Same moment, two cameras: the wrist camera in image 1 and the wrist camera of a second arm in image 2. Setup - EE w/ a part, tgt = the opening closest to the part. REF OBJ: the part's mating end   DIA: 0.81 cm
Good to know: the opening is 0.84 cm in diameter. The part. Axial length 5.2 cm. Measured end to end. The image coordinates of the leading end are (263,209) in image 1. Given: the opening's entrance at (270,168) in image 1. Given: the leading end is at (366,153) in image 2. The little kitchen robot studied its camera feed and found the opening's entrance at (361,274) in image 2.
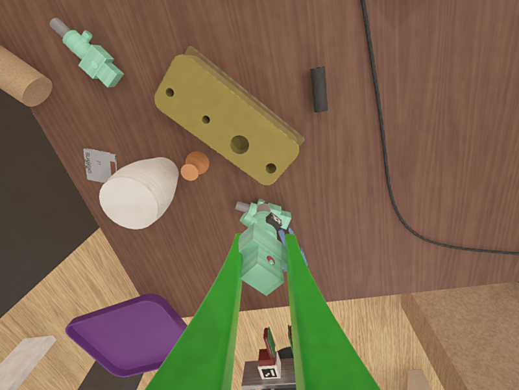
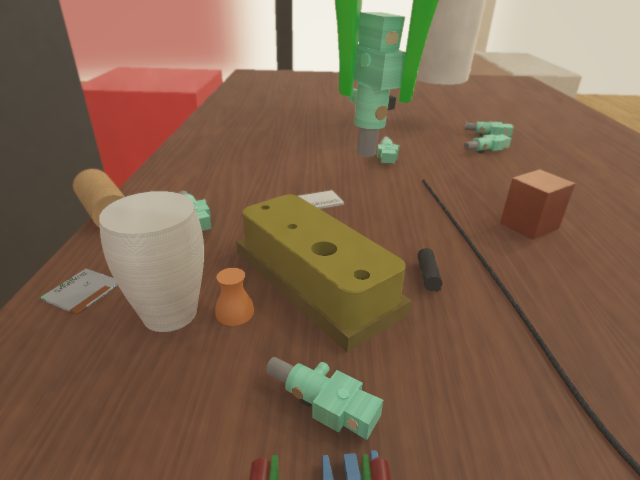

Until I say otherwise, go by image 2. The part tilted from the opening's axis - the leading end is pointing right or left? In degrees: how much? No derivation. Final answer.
2° left
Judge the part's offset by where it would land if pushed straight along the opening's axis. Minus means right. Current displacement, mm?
2.6 mm
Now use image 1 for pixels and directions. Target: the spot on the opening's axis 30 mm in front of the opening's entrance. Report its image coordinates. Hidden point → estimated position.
(269,184)
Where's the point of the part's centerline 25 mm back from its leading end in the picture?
(263,236)
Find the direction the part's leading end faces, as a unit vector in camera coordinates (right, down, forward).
[0.03, -0.46, 0.89]
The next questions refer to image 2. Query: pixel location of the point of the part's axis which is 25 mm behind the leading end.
(373,92)
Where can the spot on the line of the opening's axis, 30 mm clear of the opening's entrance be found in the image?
(366,222)
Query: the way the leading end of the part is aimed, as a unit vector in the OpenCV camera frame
[-0.05, 0.84, 0.55]
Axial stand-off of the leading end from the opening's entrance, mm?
63.2 mm
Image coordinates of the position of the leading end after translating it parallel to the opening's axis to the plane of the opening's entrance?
(356,274)
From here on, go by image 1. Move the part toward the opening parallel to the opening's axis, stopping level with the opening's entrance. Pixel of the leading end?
(267,168)
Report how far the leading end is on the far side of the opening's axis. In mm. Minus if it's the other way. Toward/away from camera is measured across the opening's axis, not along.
0.4
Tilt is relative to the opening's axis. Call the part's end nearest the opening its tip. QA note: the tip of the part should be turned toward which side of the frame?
Right
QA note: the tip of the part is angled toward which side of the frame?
Left
